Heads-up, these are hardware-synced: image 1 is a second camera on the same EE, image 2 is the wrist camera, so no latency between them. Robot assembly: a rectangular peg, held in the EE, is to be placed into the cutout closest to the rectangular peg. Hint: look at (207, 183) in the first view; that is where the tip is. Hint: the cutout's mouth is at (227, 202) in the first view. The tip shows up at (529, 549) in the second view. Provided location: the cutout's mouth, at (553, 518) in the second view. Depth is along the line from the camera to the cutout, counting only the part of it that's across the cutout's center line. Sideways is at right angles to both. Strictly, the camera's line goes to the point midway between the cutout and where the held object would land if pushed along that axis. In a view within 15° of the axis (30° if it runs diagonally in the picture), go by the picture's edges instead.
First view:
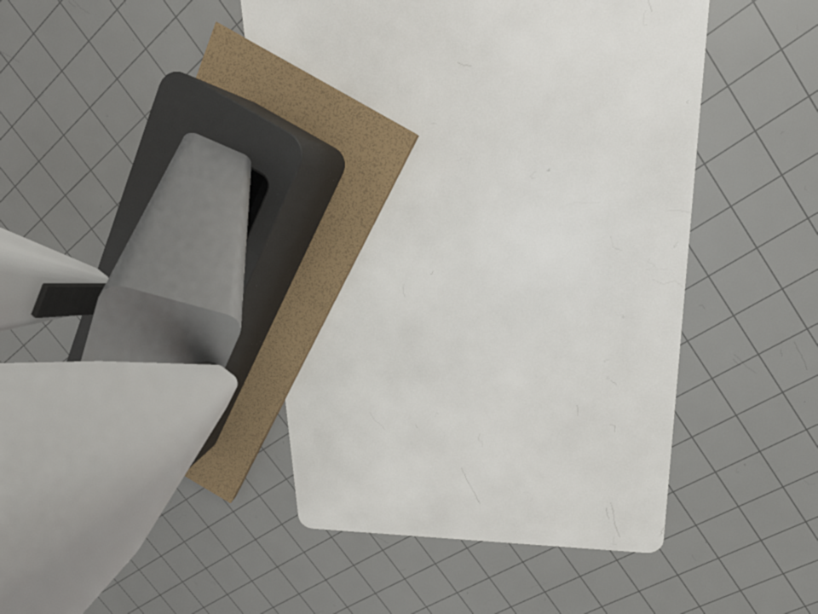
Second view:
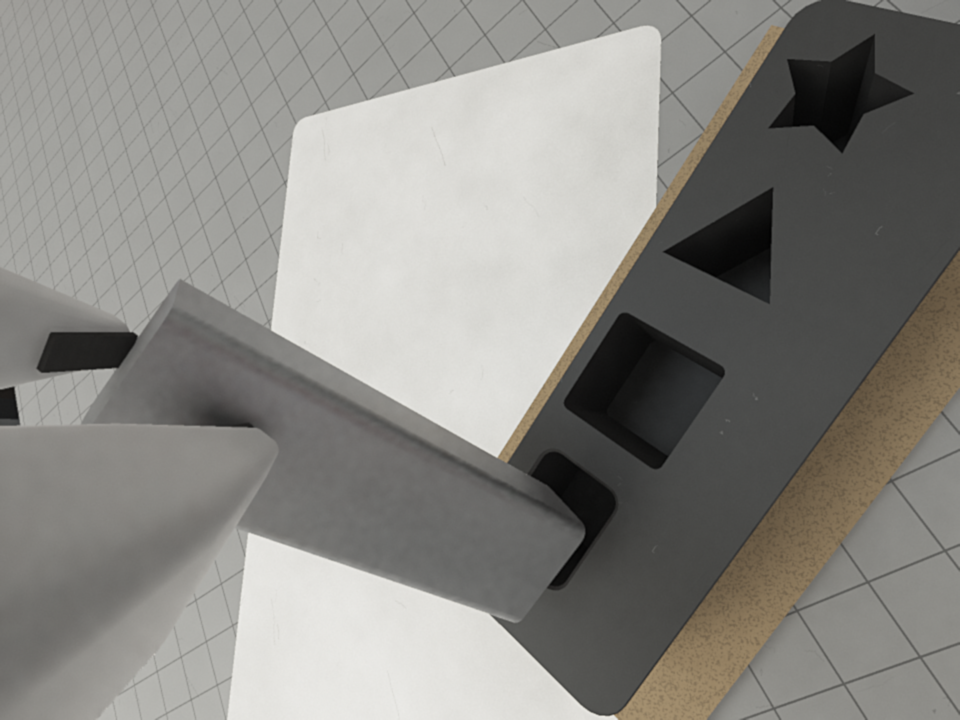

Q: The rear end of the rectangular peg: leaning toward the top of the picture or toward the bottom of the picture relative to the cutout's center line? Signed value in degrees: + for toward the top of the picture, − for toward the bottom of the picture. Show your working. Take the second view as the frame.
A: Tip at (529, 549)
50 mm back along its center line: (400, 491)
If it were straight, that would be at (443, 589)
The difference has a component of 109.5 px toward the top of the picture
At about 4.38 px/mm, that's 109.5 / 4.38 = 25.0 mm
Its rear end leans asin(25.0 / 50) = 30° that way, so its tip points toward the bottom of the picture
Answer: 30
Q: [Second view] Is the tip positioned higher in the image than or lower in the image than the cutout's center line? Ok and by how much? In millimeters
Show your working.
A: Tip at (529, 549), cutout at (553, 518)
Gap along the axis ≈ 15.7 mm
Pushed straight in, it lands at (547, 541)
Its miss has a component of 19.9 px toward the bottom of the picture
Scale that way ≈ 3.24 px/mm
Offset = 19.9 / 3.24 = 6.1 mm
Answer: 6.1 mm lower
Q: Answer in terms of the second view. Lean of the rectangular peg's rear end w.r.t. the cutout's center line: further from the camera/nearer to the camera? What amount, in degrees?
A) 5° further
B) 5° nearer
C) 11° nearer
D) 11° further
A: D
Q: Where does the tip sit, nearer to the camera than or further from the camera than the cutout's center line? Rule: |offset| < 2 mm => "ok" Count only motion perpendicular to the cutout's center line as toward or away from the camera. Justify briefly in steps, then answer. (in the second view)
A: The second view: tip at (529, 549), cutout at (553, 518)
The first view: tip at (207, 183), cutout at (227, 202)
Let g be the gap along the axis, d the offset away from the second view's camera, and s the offset downward in the second view
s ≈ 6.2 mm
In the second view it looks 9.9 mm out along the axis: 0.36 g + 0.93 d - 0.04 s = 9.9
In the first view it looks 6.9 mm out along the axis: 0.5 g - 0.75 d + 0.43 s = 6.9
Solving: g = 15.7 mm, d = 4.8 mm
Answer: further
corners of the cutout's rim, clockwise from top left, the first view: (214, 148), (270, 180), (238, 254), (185, 223)
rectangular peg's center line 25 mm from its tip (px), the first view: (201, 206)
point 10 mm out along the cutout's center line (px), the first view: (214, 202)
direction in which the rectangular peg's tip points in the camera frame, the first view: [-0.25, -0.54, 0.80]
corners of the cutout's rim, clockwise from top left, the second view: (549, 445), (621, 499), (557, 594), (491, 534)
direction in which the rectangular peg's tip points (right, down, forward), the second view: [0.70, 0.48, 0.53]
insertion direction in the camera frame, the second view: [0.46, 0.13, 0.88]
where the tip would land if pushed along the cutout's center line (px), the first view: (227, 184)
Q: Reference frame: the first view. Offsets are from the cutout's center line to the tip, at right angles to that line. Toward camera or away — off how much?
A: 0.9 mm toward the camera.
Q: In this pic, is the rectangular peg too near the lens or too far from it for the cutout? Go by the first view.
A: Too near
